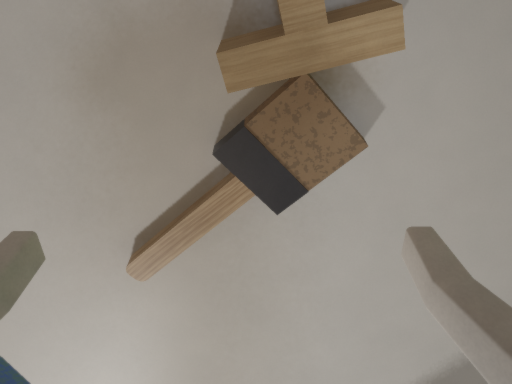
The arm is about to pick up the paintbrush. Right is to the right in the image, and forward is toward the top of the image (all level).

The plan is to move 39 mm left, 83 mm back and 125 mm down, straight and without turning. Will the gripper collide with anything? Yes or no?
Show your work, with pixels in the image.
Path of the gripper's tip: (221, 244) to (179, 225)
Height above the table: 155 mm to 29 mm
Nothing is in the way.
Answer: No
